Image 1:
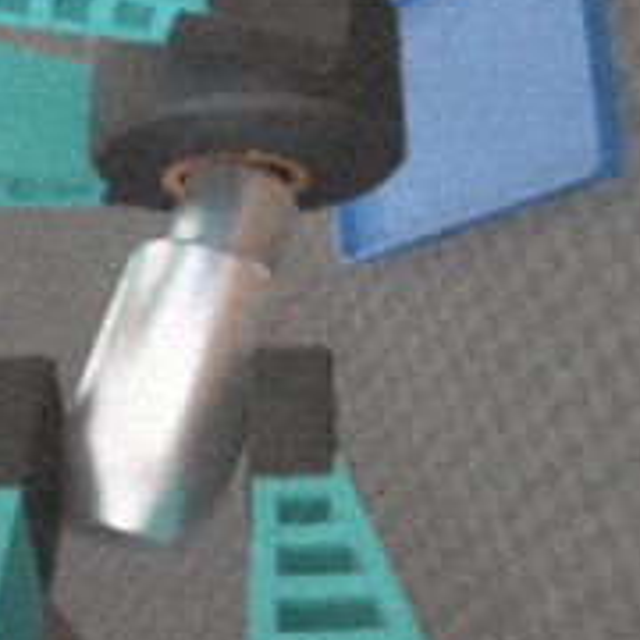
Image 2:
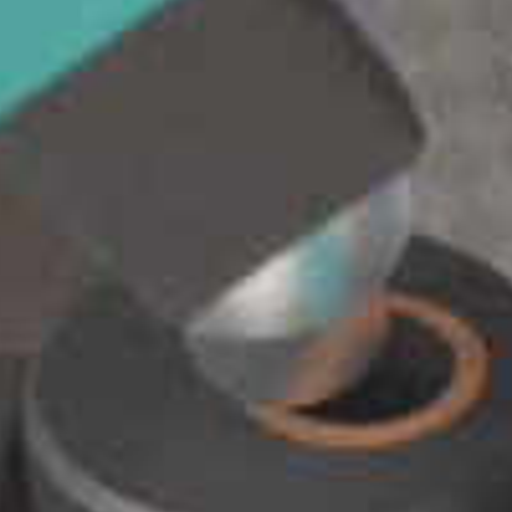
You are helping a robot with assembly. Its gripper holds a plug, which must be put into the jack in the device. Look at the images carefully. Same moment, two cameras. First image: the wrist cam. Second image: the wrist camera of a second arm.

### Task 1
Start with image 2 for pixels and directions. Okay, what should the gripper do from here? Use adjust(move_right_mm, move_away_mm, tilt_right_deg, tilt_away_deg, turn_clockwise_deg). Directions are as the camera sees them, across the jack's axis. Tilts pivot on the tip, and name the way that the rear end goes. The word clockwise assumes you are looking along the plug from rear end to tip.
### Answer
adjust(4.6, -0.9, 5, 19, 0)

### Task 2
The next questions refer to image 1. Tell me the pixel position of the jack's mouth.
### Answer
(236, 179)

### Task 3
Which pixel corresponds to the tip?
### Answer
(248, 180)

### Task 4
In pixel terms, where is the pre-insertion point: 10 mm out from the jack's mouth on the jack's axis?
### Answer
(236, 258)

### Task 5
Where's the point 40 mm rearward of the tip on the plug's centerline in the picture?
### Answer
(131, 501)

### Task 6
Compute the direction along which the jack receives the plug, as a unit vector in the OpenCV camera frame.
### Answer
[-0.04, -0.93, 0.37]

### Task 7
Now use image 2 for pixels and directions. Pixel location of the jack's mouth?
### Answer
(358, 364)

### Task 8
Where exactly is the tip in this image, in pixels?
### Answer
(292, 339)

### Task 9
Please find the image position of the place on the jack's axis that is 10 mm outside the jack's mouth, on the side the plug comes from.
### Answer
(356, 247)

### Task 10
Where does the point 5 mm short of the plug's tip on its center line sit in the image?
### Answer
(283, 298)

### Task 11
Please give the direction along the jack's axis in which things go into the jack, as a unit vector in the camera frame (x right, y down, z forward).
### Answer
[-0.05, 0.86, 0.50]

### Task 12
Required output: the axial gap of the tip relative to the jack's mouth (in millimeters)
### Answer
1.8 mm

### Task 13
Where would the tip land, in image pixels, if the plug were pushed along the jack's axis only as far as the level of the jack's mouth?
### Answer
(292, 359)

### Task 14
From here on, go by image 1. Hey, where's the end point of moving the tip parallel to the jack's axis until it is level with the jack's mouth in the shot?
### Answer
(247, 166)

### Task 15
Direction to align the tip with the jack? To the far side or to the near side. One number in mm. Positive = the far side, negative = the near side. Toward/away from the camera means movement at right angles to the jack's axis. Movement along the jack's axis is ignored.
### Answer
4.5
